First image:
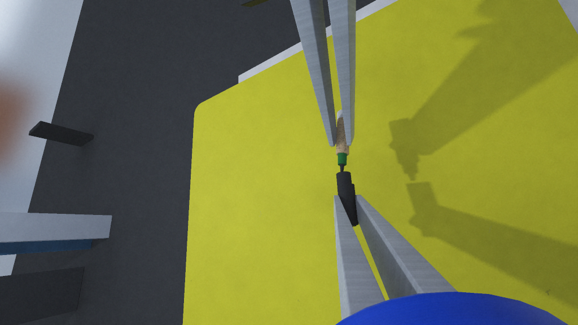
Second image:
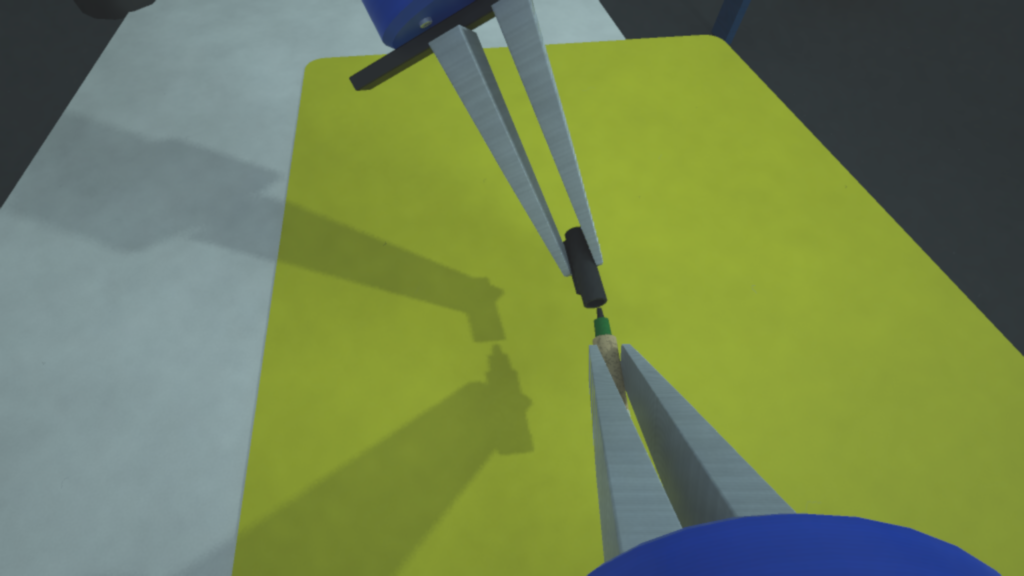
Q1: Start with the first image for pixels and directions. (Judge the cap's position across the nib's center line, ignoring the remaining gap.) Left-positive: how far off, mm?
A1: -1 mm

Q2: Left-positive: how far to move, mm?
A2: 1 mm

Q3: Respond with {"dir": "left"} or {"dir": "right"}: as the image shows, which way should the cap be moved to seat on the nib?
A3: {"dir": "left"}

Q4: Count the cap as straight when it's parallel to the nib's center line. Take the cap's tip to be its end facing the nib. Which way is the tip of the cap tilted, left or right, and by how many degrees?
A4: Left, 6.4 degrees
